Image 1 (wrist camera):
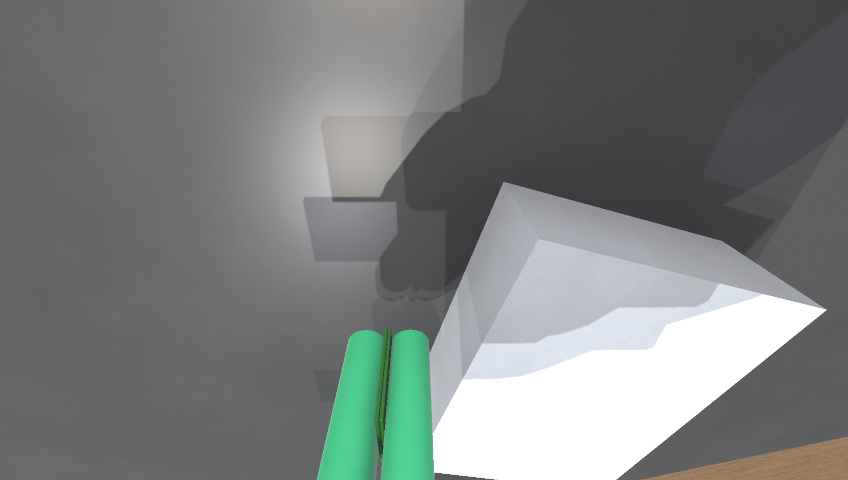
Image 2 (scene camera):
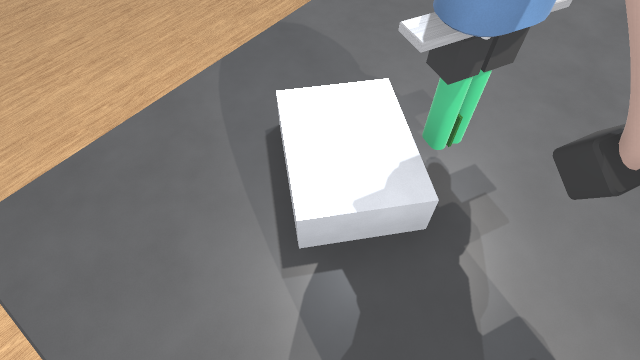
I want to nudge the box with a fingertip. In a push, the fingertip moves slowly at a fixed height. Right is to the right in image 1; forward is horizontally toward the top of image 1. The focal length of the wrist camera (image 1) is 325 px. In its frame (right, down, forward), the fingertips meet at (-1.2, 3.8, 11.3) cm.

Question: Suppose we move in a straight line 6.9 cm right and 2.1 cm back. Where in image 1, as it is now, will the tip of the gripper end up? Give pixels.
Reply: (572, 383)

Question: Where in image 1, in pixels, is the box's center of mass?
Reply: (560, 361)

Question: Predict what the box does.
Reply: It slides along with almost no turn.

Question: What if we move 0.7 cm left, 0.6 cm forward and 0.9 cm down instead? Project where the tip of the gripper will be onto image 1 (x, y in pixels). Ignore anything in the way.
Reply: (369, 317)

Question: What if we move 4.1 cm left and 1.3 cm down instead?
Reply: (284, 323)

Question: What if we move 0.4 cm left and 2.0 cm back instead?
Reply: (382, 385)

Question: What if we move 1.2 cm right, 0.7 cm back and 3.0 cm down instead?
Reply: (422, 305)

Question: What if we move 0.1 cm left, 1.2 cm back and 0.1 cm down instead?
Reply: (387, 369)

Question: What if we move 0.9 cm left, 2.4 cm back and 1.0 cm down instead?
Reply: (372, 369)

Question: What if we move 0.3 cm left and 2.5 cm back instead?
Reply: (385, 392)
